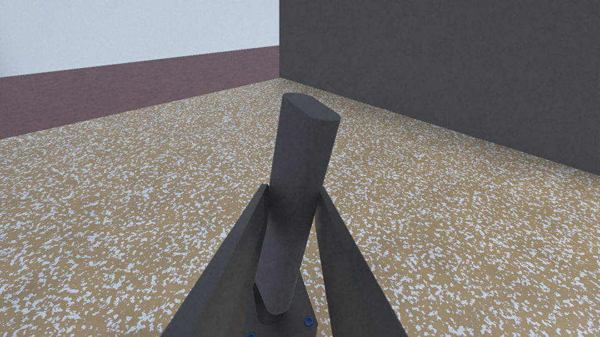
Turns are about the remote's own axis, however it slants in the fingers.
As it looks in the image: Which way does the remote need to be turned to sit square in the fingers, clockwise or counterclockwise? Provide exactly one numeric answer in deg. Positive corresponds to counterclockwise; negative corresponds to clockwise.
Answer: -27.7
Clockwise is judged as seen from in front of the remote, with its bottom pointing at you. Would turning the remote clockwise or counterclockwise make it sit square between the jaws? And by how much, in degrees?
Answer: 27.7 degrees counterclockwise
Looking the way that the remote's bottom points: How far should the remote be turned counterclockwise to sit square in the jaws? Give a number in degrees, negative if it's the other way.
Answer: -27.7
